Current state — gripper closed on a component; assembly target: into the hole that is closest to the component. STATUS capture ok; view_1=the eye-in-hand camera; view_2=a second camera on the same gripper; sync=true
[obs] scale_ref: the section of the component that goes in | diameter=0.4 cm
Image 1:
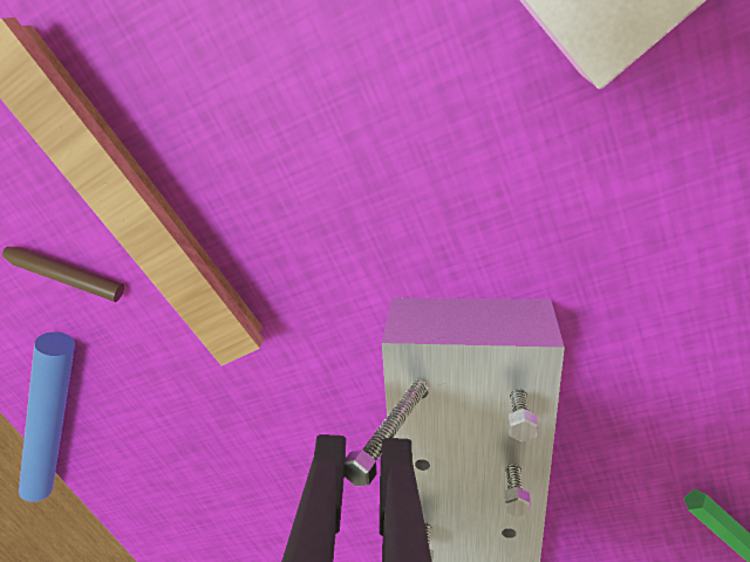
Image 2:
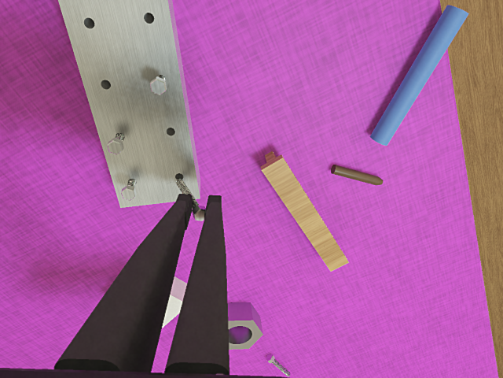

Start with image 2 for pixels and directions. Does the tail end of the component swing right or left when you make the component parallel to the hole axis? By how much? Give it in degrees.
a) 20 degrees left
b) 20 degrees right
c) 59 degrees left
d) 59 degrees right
a

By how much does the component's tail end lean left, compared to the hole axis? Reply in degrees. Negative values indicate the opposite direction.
-20

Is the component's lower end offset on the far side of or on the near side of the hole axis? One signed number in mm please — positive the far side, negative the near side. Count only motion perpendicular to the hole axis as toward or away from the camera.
+3

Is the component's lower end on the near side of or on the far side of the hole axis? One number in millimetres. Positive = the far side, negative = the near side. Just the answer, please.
+3

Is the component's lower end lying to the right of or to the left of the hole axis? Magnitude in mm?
0 mm

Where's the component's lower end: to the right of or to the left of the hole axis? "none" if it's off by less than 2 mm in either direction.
none
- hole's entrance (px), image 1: (419, 392)
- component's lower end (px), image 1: (420, 385)
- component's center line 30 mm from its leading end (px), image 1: (362, 464)
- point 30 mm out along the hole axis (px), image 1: (410, 485)
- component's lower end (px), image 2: (179, 182)
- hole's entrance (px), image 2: (179, 176)
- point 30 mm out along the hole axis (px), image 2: (175, 209)
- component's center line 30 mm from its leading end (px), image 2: (199, 212)
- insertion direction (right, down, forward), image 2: [-0.11, -0.52, 0.85]
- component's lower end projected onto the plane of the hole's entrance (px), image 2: (179, 181)
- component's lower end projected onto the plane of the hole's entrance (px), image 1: (420, 383)

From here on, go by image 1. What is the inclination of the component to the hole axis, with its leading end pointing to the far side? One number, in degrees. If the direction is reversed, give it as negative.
0

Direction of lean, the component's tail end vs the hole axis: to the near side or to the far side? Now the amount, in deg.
0 degrees
